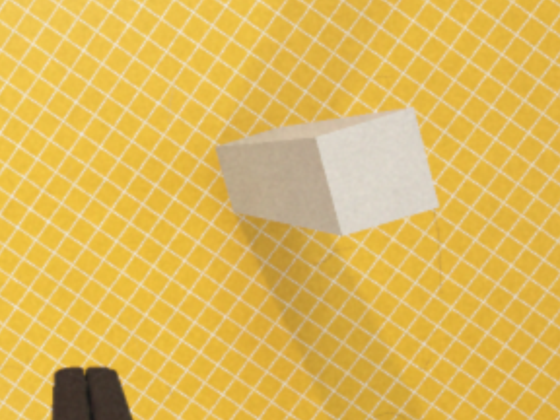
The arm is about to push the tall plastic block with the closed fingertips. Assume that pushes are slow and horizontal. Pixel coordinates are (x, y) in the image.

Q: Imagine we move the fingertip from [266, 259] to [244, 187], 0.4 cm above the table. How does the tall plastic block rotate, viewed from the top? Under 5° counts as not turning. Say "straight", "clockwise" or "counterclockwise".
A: clockwise
